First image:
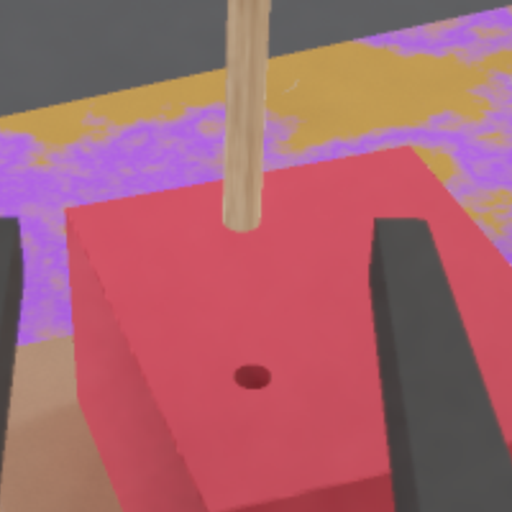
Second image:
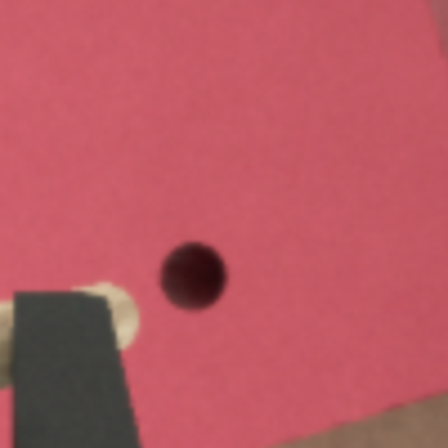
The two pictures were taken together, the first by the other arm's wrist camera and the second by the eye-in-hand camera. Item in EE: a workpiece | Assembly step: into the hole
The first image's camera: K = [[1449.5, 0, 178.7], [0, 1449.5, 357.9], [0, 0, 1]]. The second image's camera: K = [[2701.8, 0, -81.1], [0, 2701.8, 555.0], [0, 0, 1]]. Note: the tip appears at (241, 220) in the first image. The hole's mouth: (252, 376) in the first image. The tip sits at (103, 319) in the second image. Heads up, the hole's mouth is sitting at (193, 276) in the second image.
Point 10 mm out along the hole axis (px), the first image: (254, 324)
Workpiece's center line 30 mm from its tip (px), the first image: (247, 24)
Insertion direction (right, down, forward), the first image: [0.01, 0.77, 0.64]
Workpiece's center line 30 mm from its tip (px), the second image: (16, 341)
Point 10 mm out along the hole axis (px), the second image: (168, 281)
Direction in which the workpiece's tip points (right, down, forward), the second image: [0.25, -0.13, 0.96]
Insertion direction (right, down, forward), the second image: [0.29, -0.13, 0.95]
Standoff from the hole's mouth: 27 mm
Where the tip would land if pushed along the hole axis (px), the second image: (176, 303)
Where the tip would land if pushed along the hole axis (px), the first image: (237, 370)
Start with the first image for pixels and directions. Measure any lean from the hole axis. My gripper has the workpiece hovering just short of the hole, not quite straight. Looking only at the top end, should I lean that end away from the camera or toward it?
Away from the camera.
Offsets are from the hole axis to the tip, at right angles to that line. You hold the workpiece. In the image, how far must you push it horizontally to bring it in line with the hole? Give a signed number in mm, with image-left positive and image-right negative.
-2 mm
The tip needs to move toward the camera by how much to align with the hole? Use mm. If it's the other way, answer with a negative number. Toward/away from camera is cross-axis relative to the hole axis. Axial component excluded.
1
